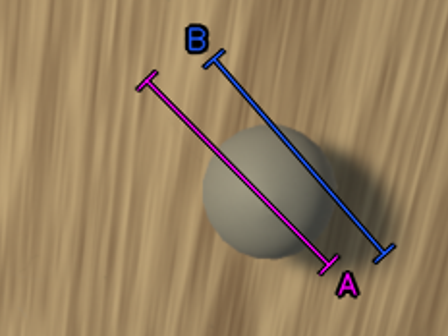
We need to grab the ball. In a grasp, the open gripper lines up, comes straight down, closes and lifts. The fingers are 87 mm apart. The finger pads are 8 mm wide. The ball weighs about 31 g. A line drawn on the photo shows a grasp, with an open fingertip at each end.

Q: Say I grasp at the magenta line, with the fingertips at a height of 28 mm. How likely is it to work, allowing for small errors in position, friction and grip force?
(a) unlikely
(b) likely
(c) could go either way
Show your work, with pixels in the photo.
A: Open fingertips: [146, 80] and [328, 264]
Way in: clear.
The fingers overlap it by 18 mm from their tips.
Width at the pads: 44 mm
Once gripped, the pads press on it about 10° from head-on.
Weight: about 31 g
Center of mass: [269, 192], 2 mm horizontally from the middle of where it's gripped
The pads can hold that.
Answer: b
